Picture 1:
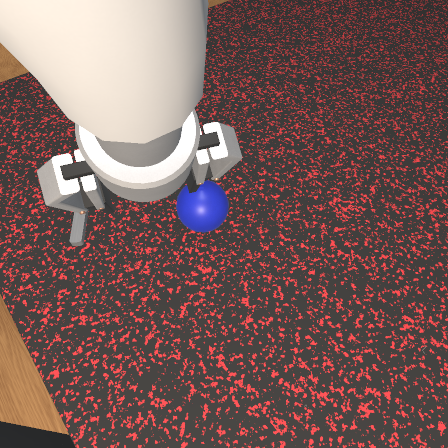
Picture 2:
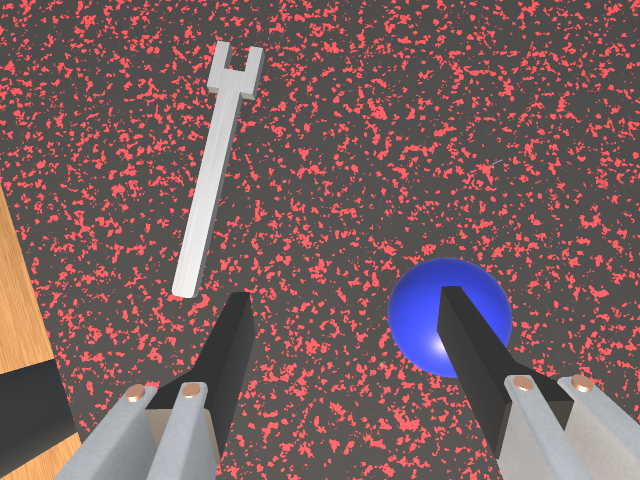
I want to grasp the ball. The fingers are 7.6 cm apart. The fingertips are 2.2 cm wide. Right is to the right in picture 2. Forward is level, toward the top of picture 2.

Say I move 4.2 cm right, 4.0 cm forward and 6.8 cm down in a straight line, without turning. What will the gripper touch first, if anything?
The ball
